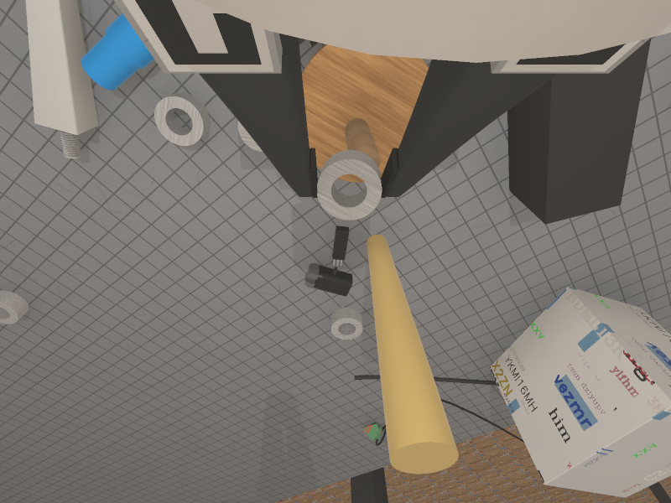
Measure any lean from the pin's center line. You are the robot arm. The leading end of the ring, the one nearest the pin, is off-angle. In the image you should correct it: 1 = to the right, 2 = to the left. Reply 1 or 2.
2
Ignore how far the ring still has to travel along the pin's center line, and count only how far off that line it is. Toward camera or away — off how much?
5.9 mm away from the camera.
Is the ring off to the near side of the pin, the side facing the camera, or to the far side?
far
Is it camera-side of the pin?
No.
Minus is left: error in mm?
-7.5 mm
